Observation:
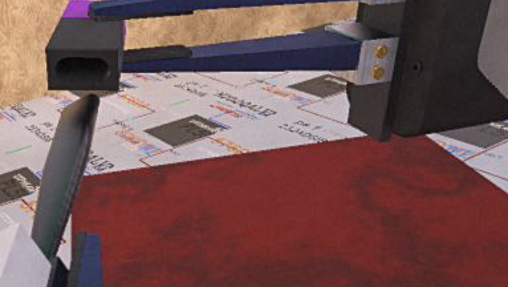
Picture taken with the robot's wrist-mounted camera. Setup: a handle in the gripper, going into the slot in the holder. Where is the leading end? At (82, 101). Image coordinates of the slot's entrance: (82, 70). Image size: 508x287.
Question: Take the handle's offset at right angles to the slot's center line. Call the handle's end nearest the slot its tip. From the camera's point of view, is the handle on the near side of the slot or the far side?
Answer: The far side.
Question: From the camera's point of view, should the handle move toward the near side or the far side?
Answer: Toward the near side.
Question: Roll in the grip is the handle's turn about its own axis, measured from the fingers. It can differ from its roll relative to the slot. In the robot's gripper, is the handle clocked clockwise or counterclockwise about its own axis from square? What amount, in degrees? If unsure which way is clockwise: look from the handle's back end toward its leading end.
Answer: counterclockwise, 28°
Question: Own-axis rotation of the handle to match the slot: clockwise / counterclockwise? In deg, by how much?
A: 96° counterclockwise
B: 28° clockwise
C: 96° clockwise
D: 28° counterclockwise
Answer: B
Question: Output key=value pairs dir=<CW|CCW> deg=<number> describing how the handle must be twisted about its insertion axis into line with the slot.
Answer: dir=CW deg=28
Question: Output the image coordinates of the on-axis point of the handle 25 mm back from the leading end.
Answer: (72, 138)
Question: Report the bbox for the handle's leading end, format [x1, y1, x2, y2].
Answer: [70, 94, 93, 109]
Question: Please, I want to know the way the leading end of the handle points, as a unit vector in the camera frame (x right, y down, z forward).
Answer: [-0.03, -0.44, 0.90]
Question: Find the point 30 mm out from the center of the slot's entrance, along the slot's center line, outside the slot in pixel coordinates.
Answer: (70, 110)
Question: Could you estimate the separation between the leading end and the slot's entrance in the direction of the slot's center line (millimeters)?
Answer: 2.7 mm
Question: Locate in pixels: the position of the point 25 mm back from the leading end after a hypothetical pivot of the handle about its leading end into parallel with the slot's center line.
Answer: (72, 138)
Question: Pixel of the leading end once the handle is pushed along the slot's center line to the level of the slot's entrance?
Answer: (83, 98)
